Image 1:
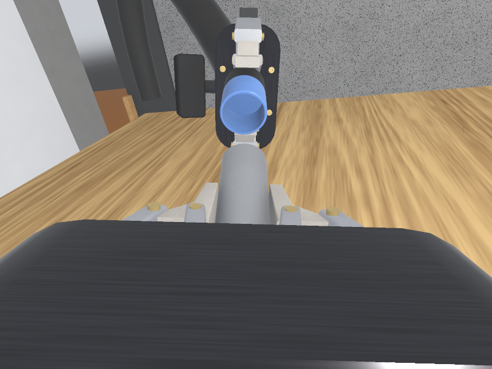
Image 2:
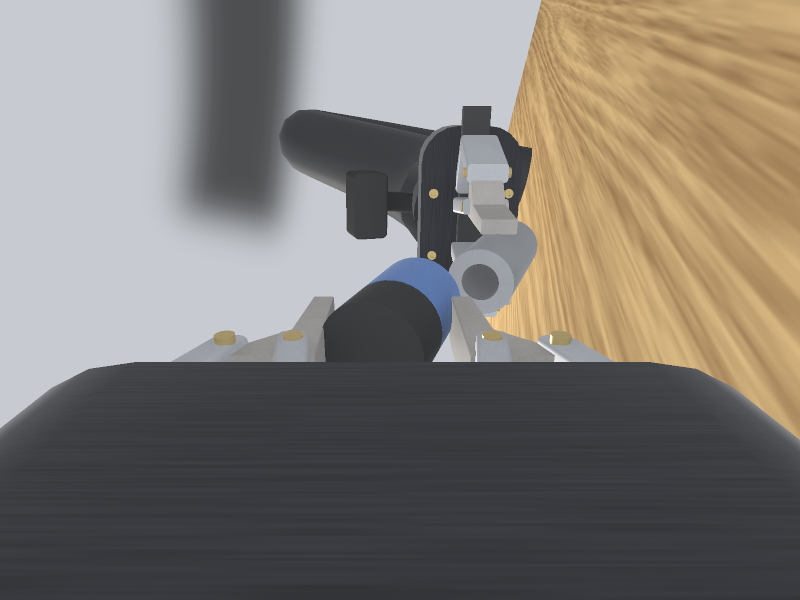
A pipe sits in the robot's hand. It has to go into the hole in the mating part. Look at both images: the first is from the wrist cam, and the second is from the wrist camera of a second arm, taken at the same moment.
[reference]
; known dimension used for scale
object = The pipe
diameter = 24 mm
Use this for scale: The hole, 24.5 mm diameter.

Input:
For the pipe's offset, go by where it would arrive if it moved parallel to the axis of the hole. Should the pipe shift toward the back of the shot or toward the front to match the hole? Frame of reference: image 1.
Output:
Toward the front
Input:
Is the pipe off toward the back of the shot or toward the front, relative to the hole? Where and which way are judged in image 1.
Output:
Toward the back
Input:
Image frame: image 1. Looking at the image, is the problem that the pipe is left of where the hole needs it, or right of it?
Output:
It's right of it.
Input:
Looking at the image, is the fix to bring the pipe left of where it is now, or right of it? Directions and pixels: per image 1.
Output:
The fix is to bring it left.
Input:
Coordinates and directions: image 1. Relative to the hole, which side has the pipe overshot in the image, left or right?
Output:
Right
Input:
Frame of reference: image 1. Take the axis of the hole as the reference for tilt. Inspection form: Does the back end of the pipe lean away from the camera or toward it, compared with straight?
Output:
The back end leans 4° away from the camera.
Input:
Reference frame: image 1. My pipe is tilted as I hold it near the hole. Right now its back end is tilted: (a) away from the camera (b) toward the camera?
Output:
a
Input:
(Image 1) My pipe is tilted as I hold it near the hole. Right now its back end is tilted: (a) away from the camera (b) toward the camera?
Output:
a
